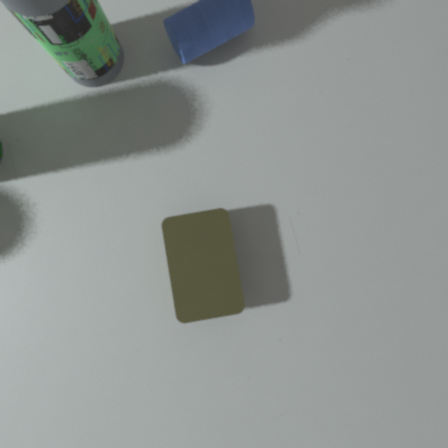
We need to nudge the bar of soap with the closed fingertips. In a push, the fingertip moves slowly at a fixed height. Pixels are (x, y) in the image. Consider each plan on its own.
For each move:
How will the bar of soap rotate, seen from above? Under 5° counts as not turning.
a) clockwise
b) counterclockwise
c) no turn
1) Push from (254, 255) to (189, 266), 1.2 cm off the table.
c
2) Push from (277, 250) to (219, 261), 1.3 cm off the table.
c
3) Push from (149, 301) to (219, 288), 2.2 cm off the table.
b
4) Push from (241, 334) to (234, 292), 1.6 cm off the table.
b
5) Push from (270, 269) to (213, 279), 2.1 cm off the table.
a
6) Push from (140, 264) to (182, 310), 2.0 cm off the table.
b
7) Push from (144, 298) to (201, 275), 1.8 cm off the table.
b
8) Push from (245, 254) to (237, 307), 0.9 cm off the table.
a
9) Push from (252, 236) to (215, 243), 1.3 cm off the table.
b
